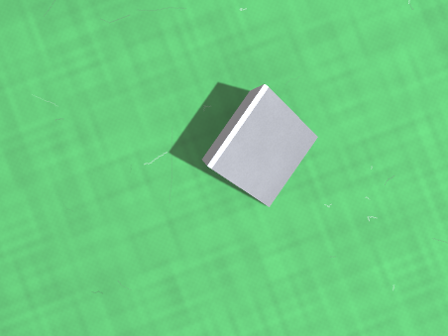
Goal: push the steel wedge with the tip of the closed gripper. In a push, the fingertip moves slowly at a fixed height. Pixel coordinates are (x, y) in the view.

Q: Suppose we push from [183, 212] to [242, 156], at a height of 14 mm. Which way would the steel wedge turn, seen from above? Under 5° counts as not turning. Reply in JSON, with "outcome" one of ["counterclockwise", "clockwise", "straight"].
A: {"outcome": "straight"}
